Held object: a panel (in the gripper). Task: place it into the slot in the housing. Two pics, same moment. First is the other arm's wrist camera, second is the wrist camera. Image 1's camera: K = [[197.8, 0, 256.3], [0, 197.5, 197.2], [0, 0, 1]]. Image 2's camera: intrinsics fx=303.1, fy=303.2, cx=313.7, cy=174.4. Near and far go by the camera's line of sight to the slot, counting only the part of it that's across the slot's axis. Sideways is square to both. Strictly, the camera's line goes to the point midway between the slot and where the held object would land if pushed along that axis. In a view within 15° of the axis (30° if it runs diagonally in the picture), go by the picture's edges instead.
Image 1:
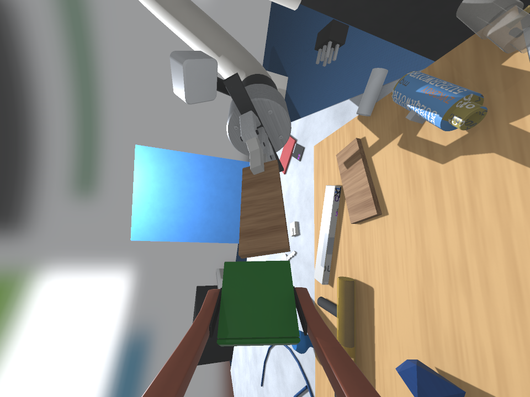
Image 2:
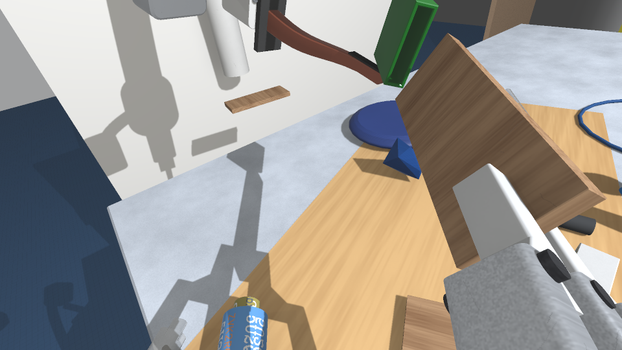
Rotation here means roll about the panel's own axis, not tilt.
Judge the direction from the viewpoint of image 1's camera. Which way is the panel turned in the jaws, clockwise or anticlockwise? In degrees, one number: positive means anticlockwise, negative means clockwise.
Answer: -8

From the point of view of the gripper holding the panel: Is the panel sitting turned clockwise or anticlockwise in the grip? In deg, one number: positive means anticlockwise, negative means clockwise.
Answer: 8

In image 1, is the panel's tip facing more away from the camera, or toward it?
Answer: toward

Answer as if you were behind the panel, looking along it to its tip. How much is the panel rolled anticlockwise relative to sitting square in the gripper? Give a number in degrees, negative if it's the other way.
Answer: 8
